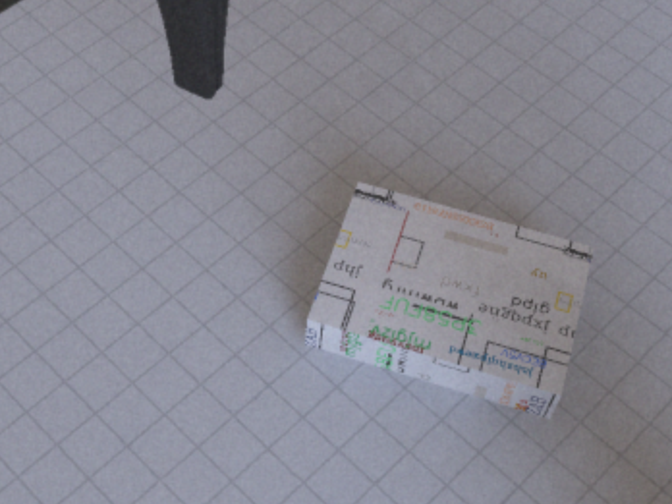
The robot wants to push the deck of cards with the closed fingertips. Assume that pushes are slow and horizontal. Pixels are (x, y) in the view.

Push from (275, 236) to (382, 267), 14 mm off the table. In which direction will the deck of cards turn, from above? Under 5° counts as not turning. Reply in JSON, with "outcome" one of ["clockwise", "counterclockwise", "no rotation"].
{"outcome": "no rotation"}
